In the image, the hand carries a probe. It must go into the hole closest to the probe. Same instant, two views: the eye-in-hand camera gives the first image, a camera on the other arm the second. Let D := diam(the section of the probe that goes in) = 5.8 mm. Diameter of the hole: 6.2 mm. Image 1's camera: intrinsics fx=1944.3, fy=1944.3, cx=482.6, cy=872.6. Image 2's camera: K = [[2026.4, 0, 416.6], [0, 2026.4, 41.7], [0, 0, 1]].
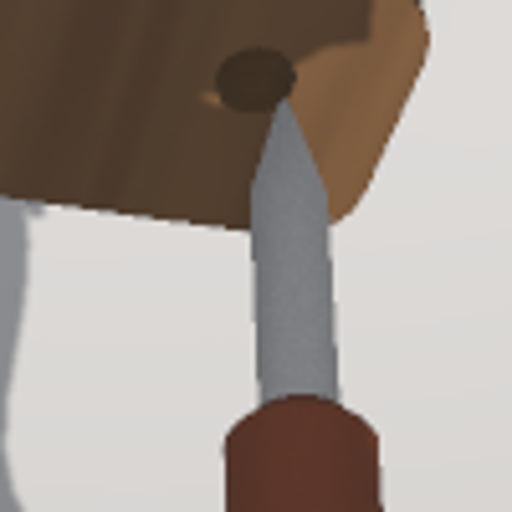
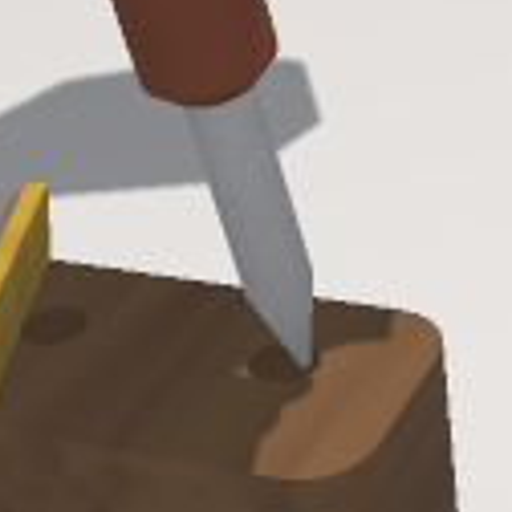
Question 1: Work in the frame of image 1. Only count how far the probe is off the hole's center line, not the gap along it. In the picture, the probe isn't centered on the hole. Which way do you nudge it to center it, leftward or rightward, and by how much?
Leftward, 1.7 mm
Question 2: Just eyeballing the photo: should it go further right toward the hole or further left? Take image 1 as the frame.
It should go further left.
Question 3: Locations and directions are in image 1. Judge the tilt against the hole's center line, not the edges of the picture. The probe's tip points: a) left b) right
b
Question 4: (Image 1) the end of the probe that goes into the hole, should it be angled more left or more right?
left
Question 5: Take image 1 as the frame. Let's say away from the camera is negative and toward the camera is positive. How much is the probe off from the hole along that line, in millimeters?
-2.0 mm
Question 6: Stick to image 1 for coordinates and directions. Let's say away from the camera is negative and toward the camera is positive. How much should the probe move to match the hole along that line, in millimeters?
+2.0 mm
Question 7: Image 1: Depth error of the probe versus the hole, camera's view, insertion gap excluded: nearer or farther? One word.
farther
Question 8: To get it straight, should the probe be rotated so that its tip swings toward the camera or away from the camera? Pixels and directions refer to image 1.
Away from the camera
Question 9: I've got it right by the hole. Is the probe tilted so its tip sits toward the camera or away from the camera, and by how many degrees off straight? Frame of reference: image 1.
Tip toward the camera, 5°
